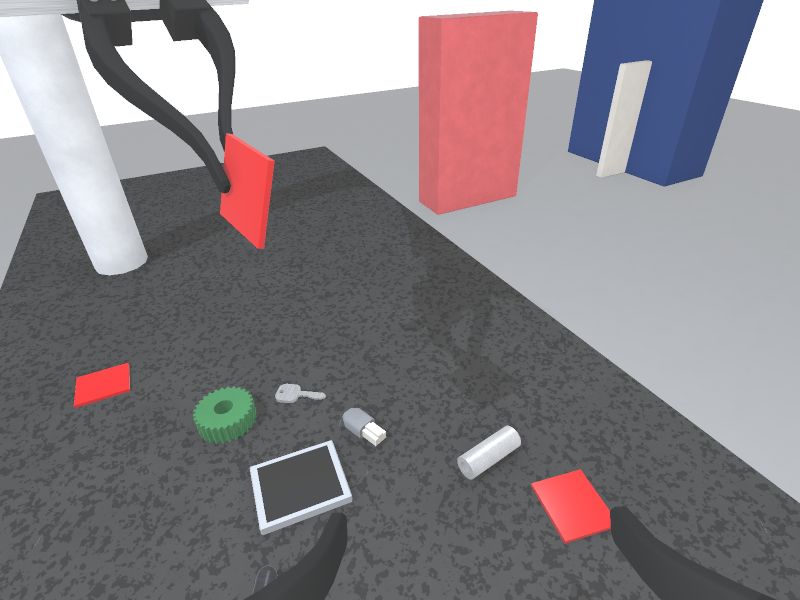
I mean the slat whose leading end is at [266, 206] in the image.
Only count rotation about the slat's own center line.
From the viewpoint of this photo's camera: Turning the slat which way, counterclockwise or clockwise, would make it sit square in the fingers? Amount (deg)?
17° counterclockwise
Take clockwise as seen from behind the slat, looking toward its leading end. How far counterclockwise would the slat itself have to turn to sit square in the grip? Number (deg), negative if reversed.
-17
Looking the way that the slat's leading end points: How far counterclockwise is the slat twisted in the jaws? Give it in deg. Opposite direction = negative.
17
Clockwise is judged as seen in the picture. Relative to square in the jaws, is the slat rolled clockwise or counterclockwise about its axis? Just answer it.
clockwise
